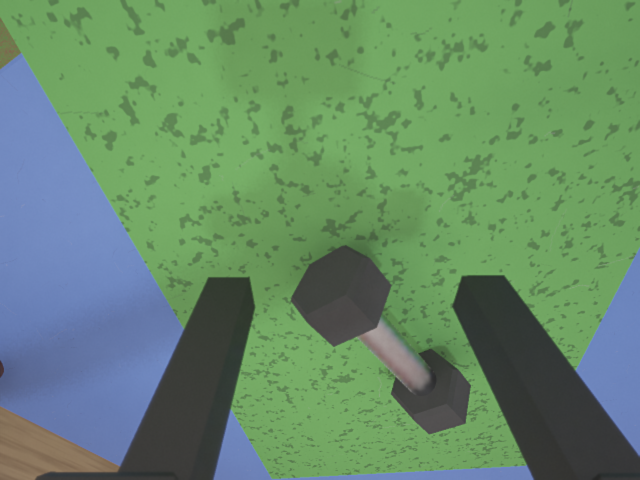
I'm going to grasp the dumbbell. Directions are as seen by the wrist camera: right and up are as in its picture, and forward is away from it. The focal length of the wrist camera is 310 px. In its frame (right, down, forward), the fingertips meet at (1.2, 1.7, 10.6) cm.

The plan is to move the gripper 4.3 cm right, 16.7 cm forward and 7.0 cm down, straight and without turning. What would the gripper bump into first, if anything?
The dumbbell
